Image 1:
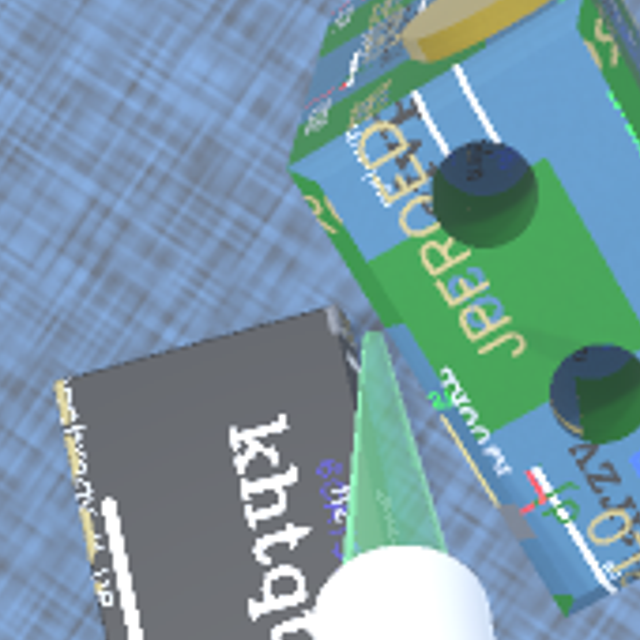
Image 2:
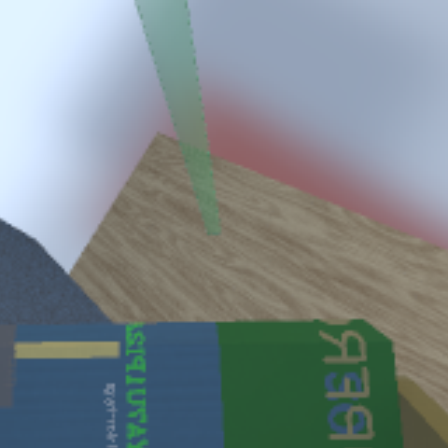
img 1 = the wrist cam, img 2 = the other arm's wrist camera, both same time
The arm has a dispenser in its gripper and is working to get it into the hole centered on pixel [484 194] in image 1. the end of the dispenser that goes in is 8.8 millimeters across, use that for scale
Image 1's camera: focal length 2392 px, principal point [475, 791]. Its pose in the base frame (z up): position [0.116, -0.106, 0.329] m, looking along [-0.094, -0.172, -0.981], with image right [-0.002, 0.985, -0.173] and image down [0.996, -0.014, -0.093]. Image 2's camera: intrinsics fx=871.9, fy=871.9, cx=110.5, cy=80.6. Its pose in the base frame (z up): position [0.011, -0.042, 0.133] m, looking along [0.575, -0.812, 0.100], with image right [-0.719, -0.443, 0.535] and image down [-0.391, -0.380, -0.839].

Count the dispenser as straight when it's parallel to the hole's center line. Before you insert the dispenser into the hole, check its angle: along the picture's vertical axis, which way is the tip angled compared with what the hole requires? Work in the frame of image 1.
Up
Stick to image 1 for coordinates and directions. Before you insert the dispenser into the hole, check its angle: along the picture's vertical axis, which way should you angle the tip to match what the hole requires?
Down
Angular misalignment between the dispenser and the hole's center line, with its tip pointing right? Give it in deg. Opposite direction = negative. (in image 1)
-4
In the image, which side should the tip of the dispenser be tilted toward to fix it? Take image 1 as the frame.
Right
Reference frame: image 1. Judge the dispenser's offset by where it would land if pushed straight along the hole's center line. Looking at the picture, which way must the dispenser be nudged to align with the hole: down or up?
Up
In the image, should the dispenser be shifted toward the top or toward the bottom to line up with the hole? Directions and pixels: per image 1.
Toward the top
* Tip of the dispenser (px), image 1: [373, 340]
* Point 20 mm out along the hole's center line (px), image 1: [485, 256]
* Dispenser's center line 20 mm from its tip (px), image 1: [385, 454]
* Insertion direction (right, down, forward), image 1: [0.00, -0.47, 0.89]
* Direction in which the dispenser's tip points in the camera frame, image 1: [-0.08, -0.60, 0.80]
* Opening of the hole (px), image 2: [259, 321]
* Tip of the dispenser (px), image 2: [214, 234]
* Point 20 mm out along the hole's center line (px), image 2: [249, 150]
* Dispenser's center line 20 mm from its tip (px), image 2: [182, 92]
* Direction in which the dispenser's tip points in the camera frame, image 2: [0.19, 0.94, -0.29]
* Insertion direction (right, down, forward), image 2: [0.02, 0.96, -0.28]
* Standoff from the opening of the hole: 11.4 mm
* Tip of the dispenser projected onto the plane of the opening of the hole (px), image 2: [219, 323]
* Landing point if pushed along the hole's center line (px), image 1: [378, 302]
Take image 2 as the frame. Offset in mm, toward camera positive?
-12.5 mm
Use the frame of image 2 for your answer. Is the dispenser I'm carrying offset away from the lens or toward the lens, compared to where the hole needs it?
It's offset away from the lens.
